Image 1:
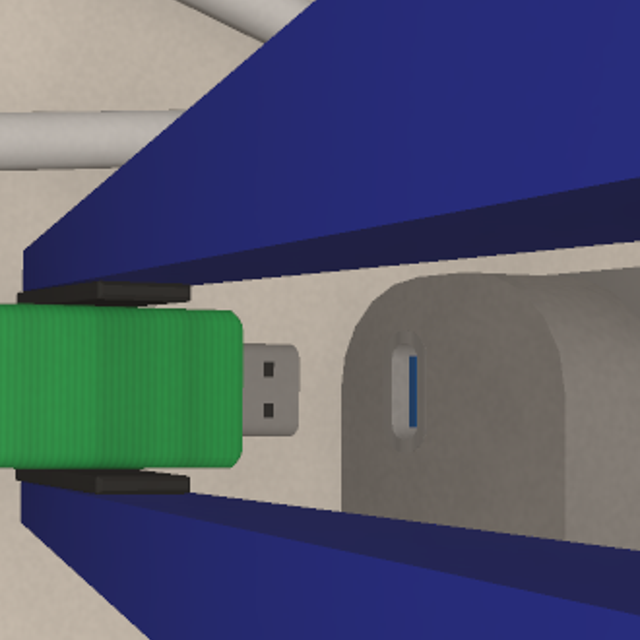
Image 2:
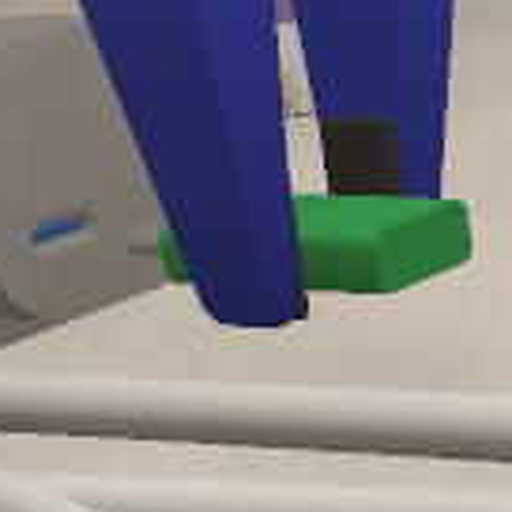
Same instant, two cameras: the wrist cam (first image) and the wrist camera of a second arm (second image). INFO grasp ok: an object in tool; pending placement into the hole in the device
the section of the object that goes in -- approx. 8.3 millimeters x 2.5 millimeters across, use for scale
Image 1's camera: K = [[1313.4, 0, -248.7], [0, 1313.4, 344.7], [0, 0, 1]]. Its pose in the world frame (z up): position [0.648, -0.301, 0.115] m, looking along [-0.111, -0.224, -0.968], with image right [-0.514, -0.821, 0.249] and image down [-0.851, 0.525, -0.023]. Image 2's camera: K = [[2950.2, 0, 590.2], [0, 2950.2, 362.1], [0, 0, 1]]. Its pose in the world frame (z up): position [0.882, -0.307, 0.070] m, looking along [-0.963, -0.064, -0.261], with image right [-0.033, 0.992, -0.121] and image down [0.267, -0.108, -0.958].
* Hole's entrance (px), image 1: (404, 391)
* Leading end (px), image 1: (291, 390)
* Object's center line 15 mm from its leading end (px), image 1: (143, 388)
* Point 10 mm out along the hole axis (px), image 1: (311, 390)
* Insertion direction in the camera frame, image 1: [0.97, 0.02, 0.25]
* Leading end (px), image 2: (154, 234)
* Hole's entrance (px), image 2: (64, 233)
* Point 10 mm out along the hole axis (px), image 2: (137, 236)
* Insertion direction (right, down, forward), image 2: [-0.82, -0.05, 0.58]
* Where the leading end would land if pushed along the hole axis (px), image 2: (64, 231)
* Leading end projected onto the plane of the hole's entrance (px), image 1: (406, 391)
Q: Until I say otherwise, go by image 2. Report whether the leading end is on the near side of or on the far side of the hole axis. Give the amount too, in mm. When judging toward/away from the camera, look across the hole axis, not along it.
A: 0.1 mm to the near side
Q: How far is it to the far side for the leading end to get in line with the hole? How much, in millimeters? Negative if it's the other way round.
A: +0.1
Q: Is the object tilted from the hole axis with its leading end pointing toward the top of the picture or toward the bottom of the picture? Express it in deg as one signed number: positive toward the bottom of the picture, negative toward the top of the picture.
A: 0
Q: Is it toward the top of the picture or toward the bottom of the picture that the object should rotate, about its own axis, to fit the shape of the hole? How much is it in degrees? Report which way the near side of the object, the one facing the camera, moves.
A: 0 degrees
